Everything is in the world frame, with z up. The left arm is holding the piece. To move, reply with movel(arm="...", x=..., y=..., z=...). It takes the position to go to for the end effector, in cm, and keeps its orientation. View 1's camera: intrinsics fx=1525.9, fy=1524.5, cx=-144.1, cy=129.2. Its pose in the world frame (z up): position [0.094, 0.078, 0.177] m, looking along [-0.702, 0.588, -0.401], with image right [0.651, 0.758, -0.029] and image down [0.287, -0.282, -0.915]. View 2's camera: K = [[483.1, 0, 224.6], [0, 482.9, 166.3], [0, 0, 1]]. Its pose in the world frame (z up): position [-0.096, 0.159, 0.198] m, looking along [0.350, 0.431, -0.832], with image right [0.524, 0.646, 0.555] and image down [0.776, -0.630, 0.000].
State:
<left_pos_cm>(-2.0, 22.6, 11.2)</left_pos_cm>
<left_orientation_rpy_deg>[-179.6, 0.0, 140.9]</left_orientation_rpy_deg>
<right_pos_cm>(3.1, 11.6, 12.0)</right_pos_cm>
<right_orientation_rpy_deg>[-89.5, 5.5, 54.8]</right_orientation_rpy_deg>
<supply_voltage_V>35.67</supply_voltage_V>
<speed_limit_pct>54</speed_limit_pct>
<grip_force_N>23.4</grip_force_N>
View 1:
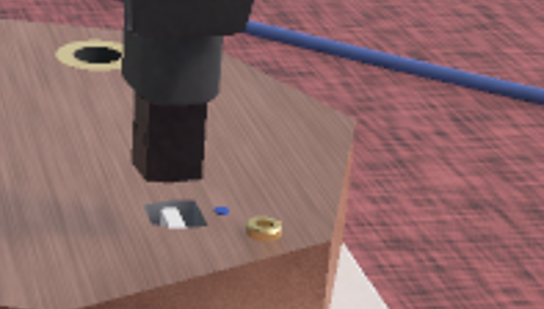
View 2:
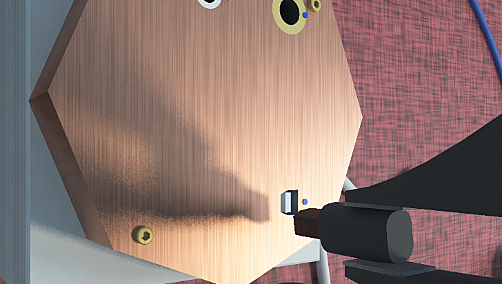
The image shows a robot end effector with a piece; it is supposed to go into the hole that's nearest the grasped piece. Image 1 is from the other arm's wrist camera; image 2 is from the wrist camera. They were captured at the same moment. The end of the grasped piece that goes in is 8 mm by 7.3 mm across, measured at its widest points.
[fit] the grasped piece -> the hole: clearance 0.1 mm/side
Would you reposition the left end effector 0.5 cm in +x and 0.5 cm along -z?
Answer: movel(arm="left", x=-1.5, y=22.6, z=10.7)
